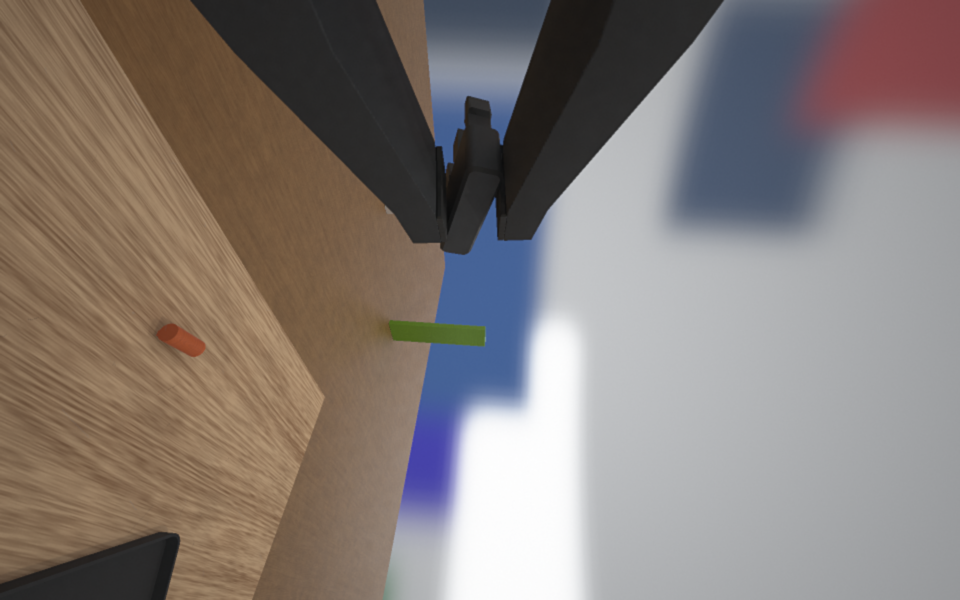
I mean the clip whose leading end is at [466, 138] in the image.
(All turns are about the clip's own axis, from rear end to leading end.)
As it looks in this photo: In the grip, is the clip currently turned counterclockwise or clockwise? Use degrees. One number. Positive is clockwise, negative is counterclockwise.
17.0
